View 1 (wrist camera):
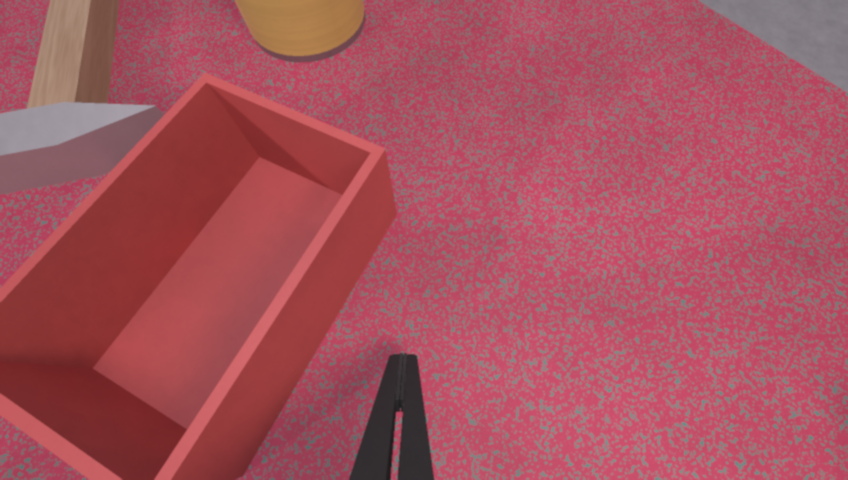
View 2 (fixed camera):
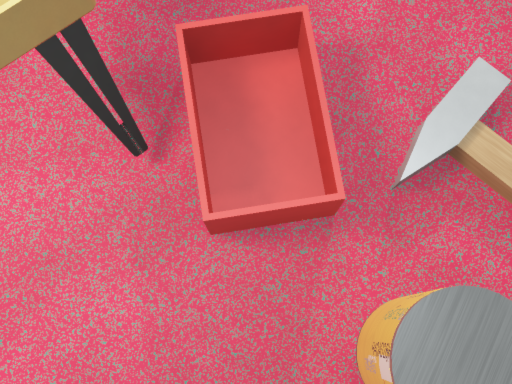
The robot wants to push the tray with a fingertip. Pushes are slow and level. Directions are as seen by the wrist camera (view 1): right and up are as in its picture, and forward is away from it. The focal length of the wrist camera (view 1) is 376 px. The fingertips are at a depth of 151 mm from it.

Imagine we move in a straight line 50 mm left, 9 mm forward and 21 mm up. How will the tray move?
It slides along with almost no turn.

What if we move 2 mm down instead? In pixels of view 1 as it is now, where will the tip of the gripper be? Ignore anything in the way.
(403, 364)

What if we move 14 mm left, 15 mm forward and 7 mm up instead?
(374, 332)
